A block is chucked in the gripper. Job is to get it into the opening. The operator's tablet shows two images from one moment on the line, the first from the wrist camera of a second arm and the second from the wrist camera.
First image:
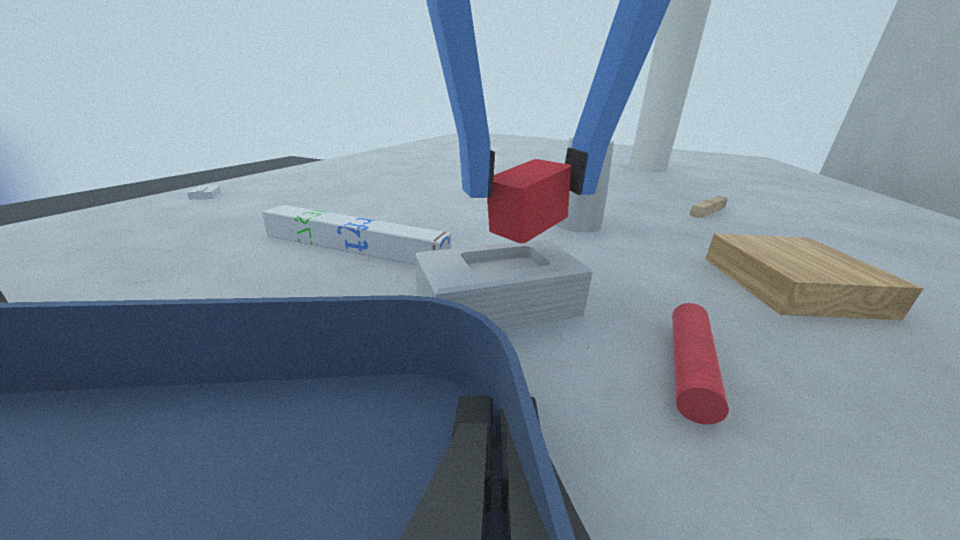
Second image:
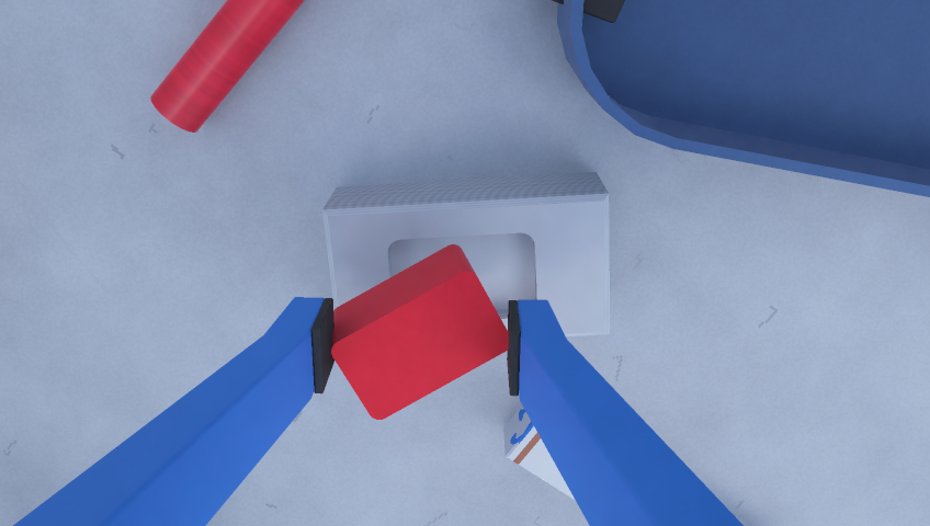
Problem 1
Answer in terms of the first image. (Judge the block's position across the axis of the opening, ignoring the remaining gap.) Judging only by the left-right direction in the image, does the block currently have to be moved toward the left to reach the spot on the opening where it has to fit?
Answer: Yes

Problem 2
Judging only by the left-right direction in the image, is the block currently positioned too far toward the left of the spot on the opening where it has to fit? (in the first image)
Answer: No

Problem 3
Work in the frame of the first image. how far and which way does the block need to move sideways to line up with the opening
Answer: 9.0 mm left

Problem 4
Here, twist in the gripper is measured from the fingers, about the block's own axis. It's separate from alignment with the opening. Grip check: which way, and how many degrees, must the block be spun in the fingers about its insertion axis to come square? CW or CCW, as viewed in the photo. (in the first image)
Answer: CW 28.5°

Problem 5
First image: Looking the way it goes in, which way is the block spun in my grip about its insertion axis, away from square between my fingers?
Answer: Counterclockwise

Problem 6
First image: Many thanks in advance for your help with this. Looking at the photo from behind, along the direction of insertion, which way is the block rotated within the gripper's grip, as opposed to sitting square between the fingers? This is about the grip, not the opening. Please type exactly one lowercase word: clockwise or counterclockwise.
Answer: counterclockwise

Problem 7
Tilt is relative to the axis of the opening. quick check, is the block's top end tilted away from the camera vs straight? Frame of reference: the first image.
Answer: no

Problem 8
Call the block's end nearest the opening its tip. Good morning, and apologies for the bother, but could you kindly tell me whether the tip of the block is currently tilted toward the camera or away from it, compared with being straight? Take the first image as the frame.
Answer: Away

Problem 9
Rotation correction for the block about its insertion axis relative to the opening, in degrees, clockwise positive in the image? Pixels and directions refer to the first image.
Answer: +24.2

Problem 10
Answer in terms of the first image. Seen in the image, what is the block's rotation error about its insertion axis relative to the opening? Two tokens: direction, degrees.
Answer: anticlockwise 24.2

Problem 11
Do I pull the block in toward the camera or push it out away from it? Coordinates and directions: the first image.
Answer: Pull it in toward the camera, 7.0 mm.

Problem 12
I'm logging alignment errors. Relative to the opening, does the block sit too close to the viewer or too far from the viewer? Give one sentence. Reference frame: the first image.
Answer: It sits too far from the viewer.

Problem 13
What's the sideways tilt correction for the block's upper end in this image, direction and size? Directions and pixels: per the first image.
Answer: Right, 6.2°

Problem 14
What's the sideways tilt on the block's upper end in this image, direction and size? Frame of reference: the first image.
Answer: Left, 6.2°
